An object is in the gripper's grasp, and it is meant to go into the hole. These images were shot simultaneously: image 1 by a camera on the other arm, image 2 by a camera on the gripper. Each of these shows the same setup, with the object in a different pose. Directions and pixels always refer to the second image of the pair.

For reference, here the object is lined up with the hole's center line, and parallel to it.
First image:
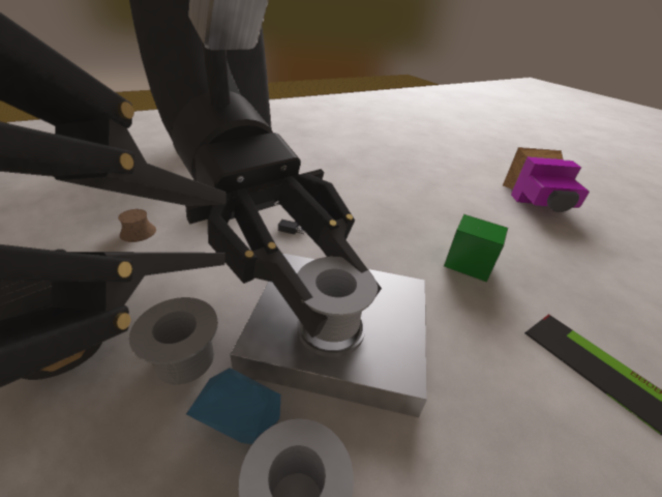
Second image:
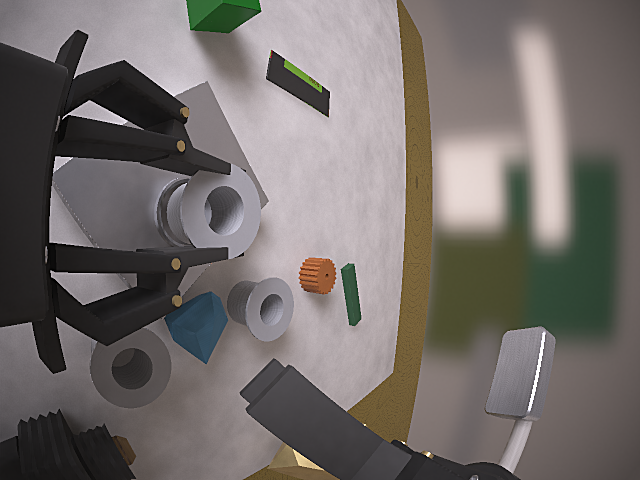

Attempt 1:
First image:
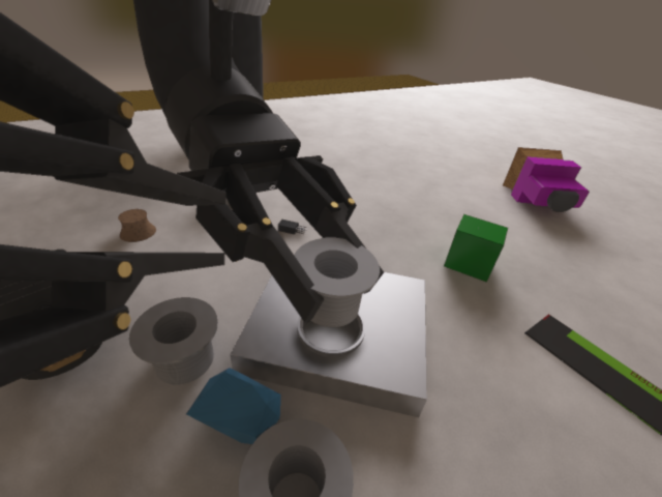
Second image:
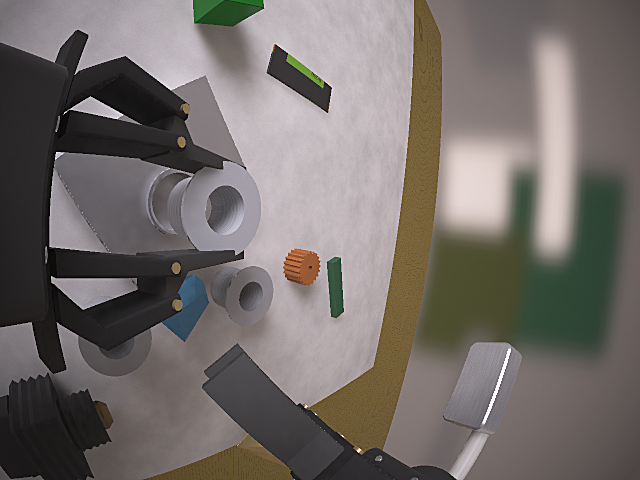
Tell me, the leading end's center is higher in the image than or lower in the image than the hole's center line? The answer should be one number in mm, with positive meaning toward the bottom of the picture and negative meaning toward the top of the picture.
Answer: +3.2
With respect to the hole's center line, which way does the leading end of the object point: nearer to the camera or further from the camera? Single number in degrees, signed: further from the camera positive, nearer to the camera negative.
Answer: -1.3
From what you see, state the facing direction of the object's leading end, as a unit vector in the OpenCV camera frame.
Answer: [-0.84, -0.08, 0.54]
